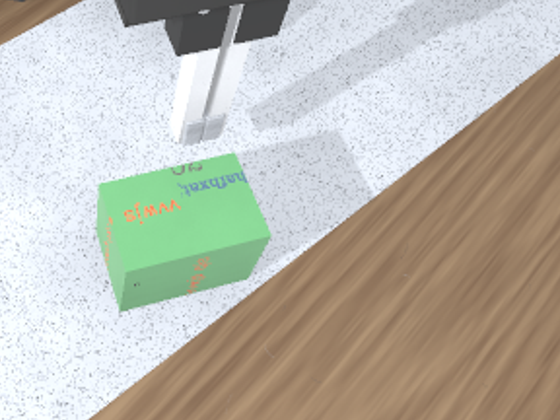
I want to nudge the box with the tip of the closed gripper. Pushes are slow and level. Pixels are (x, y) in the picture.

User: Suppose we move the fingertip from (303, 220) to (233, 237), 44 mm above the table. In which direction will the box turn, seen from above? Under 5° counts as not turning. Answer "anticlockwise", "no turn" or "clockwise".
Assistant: clockwise

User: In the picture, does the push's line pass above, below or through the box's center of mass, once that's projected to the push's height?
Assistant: Below it

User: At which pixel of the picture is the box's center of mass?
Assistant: (176, 233)

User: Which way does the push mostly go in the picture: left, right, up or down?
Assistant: left
